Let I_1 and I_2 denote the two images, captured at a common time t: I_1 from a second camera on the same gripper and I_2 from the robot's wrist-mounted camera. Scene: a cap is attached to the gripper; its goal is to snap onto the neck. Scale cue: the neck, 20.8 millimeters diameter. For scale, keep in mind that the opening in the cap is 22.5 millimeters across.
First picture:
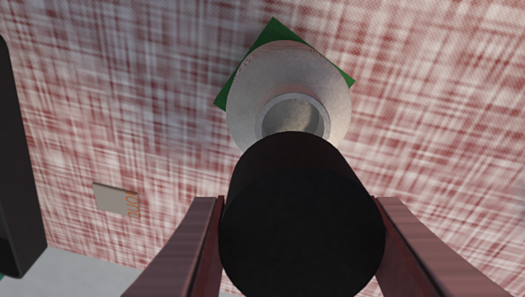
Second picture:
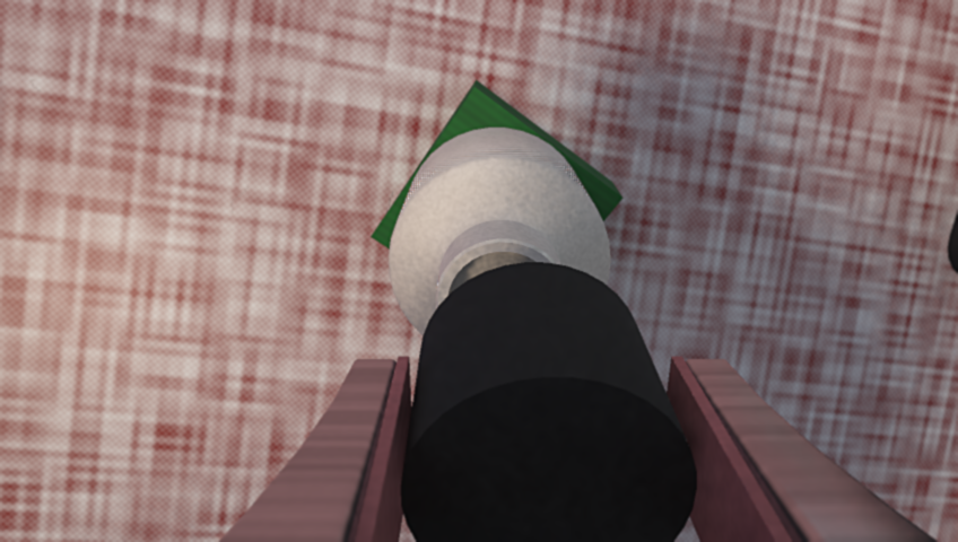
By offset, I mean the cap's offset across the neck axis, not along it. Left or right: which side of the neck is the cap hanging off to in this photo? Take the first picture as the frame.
left
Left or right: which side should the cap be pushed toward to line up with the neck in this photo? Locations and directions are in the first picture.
right
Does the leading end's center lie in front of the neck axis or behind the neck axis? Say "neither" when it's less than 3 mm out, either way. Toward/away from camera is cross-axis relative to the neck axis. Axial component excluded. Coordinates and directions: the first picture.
Behind
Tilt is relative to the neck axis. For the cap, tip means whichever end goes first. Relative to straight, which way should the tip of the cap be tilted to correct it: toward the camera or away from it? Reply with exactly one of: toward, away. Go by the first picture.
toward
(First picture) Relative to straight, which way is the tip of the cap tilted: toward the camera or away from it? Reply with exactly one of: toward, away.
away
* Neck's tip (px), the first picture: (292, 129)
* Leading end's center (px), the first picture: (291, 189)
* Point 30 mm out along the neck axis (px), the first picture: (305, 179)
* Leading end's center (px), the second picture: (530, 360)
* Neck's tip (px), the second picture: (502, 303)
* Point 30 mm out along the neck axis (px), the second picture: (511, 414)
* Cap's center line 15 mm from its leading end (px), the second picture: (541, 450)
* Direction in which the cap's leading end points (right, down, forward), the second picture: [0.00, -0.44, 0.90]
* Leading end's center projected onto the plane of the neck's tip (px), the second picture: (517, 276)
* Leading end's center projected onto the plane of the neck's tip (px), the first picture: (284, 145)
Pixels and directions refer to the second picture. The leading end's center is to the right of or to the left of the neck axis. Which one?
Right
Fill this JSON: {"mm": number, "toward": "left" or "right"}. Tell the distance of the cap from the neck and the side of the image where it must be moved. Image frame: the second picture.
{"mm": 2.8, "toward": "left"}
